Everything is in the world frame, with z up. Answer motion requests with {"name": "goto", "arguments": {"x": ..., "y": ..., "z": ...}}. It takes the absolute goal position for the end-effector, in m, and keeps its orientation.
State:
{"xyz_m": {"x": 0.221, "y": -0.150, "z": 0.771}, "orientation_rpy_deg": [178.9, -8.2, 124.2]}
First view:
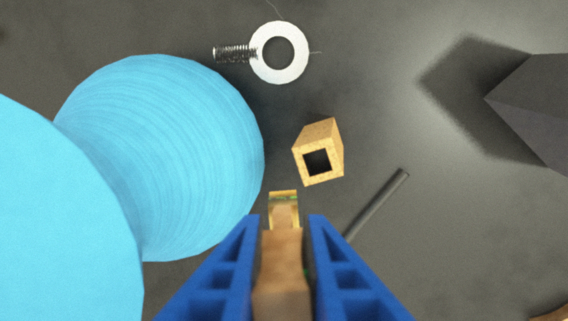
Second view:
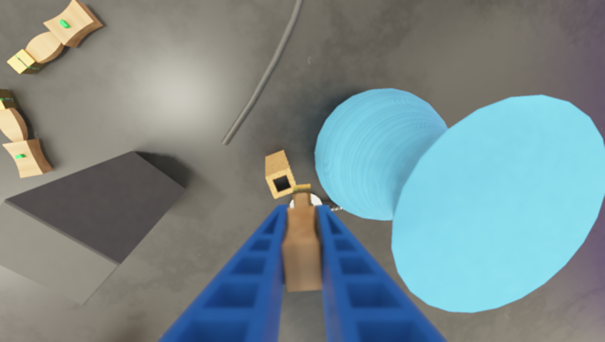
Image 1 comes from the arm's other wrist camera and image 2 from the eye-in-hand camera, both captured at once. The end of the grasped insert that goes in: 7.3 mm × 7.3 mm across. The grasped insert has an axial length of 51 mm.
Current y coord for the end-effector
-0.150
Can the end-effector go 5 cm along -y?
{"name": "goto", "arguments": {"x": 0.221, "y": -0.200, "z": 0.771}}
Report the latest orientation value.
[178.9, -8.2, 124.2]
